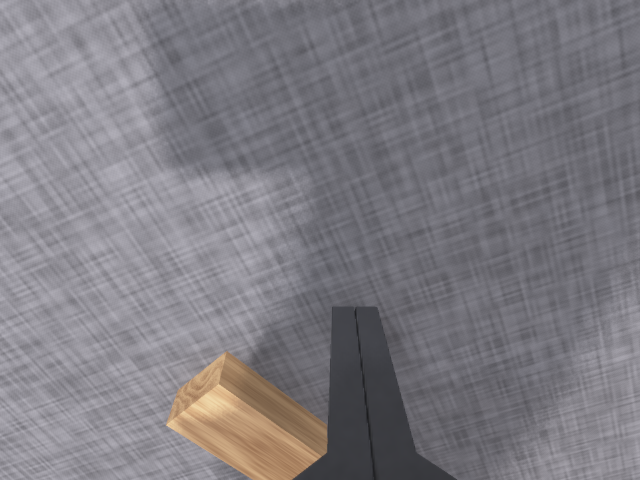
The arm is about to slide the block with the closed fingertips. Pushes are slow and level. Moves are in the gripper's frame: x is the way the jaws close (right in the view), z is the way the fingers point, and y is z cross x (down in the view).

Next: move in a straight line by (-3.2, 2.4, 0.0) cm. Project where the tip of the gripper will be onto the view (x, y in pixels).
(235, 408)

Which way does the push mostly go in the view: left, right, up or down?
left

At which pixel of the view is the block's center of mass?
(251, 424)

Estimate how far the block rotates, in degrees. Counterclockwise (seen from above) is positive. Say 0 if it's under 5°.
39
